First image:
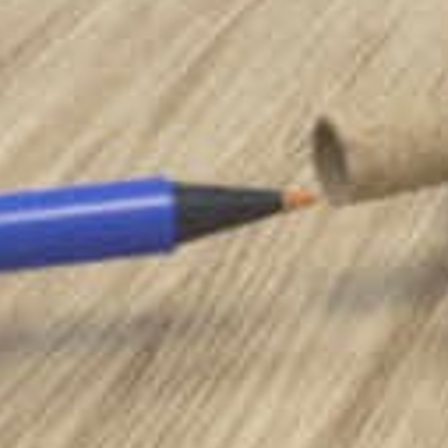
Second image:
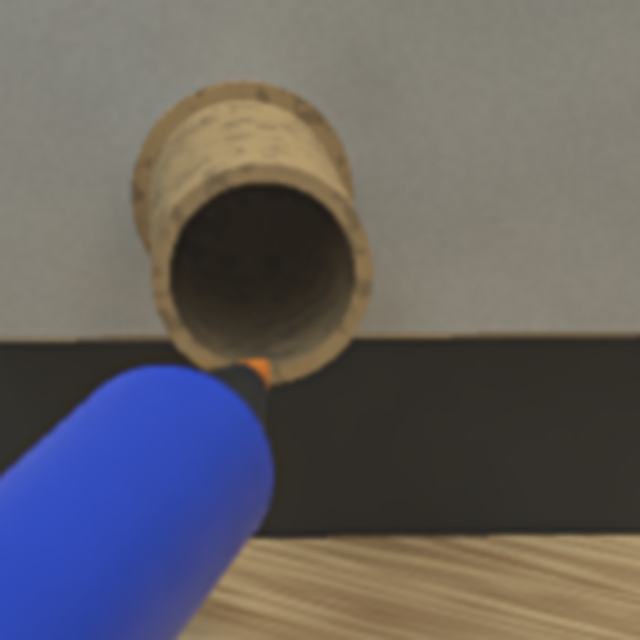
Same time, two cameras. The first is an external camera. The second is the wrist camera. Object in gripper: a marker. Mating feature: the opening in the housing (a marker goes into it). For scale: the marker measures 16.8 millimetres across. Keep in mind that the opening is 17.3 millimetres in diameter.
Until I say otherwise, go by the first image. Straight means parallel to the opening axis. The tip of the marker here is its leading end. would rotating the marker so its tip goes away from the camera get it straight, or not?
yes
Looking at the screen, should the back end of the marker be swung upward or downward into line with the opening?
downward
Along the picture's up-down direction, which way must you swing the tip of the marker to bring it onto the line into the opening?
Upward
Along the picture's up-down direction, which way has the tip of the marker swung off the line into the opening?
Downward
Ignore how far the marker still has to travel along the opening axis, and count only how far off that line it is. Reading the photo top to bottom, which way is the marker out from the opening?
Toward the bottom
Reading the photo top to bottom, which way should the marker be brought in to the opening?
Toward the top
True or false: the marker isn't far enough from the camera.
False
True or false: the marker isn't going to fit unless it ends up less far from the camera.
True
